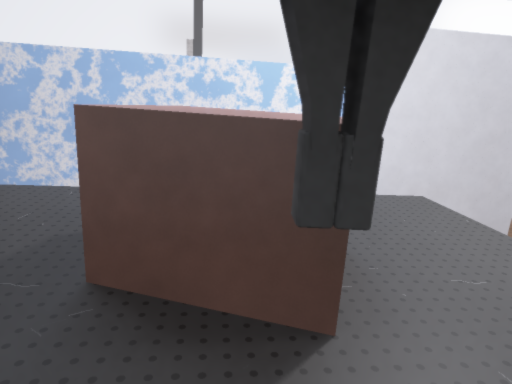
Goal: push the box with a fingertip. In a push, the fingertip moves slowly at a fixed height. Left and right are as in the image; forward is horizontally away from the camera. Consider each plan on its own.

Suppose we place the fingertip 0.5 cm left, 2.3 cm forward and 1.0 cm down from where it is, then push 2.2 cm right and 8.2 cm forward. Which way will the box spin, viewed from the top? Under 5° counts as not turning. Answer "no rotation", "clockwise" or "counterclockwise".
counterclockwise

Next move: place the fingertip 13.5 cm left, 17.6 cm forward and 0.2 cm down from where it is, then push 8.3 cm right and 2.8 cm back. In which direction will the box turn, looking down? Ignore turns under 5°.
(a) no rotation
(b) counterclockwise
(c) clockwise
c

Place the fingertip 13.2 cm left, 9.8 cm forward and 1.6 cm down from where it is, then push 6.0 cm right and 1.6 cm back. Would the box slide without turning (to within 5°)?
No

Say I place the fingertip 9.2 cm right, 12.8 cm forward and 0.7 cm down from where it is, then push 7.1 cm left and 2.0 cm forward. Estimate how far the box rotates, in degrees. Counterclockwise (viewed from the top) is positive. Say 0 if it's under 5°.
14

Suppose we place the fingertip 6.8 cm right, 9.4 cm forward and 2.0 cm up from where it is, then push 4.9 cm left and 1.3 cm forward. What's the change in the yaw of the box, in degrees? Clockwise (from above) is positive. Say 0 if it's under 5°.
0

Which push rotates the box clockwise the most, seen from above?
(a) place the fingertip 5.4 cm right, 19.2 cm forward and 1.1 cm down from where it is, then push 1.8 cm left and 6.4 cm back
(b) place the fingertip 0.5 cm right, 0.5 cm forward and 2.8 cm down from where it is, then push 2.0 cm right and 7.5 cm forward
(a)
